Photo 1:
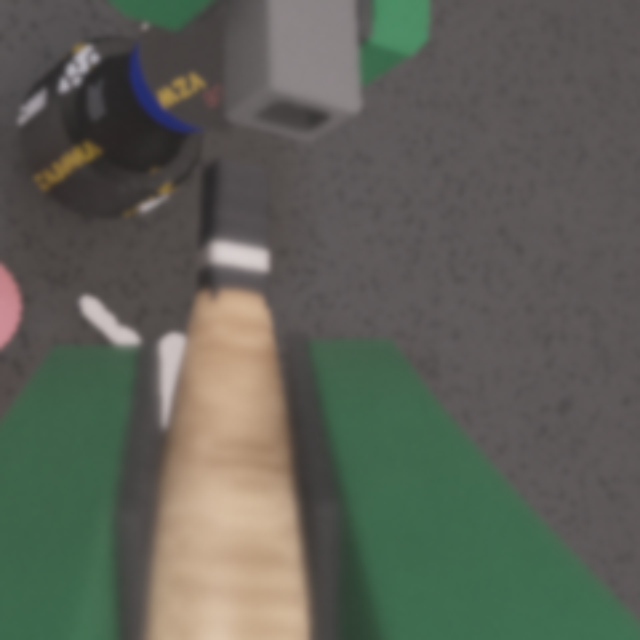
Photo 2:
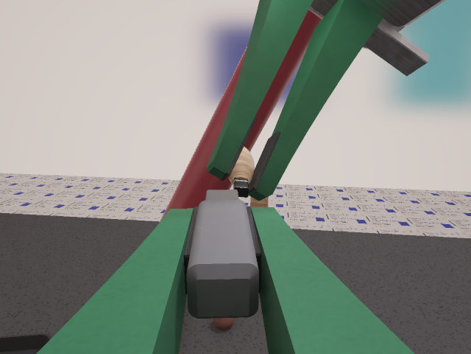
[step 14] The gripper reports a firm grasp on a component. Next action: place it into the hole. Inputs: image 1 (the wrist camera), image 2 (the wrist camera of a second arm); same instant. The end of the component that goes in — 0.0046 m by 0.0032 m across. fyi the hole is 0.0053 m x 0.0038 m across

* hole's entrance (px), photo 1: (292, 117)
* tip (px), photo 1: (235, 170)
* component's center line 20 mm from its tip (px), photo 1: (228, 433)
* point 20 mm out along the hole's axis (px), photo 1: (299, 360)
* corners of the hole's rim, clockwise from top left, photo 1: (251, 118), (278, 100), (333, 115), (306, 133)
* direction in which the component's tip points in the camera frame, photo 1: [0.01, -0.94, 0.35]
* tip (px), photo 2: (241, 192)
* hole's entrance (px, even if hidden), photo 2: (222, 201)
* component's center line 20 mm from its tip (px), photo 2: (240, 175)
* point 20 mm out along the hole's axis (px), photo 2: (222, 181)
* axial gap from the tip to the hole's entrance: 6.1 mm
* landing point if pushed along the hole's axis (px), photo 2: (242, 199)
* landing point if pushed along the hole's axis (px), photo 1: (235, 97)
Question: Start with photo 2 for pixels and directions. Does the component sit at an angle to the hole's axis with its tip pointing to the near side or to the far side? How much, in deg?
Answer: 1.0° to the near side
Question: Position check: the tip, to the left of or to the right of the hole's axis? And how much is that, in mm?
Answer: 5.8 mm right
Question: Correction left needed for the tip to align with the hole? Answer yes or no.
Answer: yes
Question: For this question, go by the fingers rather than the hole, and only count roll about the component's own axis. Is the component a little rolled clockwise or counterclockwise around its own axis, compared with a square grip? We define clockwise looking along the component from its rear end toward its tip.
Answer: clockwise
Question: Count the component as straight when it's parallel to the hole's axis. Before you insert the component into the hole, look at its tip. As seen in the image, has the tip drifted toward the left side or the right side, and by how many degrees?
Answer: The left side, 1.9 degrees
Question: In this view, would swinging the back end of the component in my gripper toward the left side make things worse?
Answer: No
